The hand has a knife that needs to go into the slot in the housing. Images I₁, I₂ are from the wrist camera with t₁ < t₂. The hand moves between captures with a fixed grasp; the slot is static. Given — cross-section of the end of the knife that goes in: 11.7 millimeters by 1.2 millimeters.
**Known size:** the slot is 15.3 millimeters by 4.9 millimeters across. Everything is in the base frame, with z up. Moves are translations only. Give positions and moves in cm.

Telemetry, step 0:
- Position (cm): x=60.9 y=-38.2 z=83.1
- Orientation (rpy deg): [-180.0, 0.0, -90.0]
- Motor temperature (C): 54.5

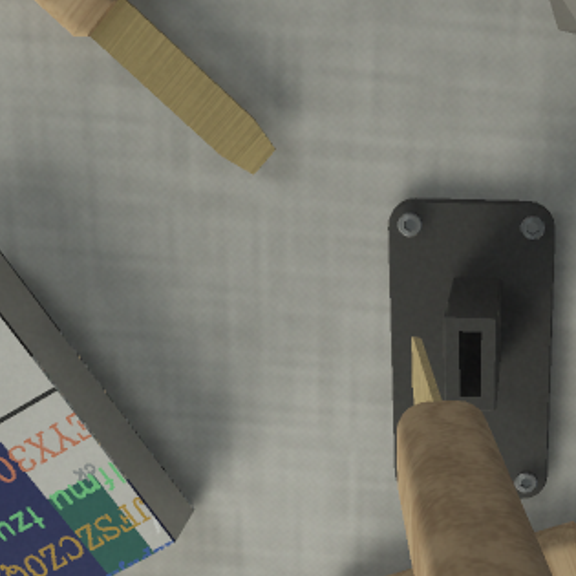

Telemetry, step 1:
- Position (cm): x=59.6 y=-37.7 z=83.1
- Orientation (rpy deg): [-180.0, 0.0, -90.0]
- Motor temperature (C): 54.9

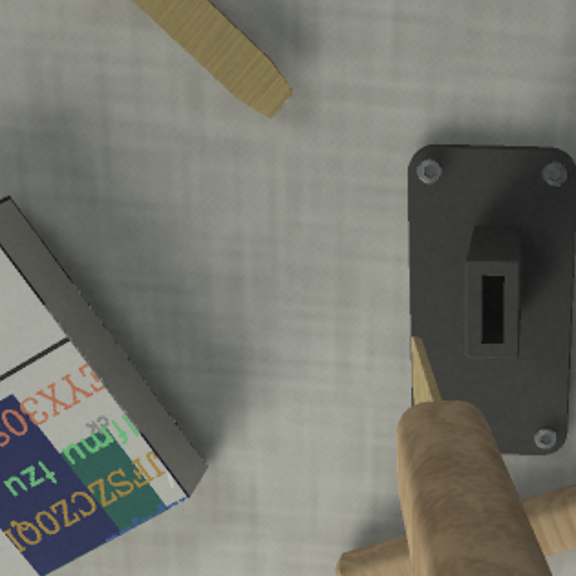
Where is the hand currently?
x=59.6 y=-37.7 z=83.1
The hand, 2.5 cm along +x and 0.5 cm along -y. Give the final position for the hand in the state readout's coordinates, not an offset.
x=62.1 y=-38.2 z=83.1
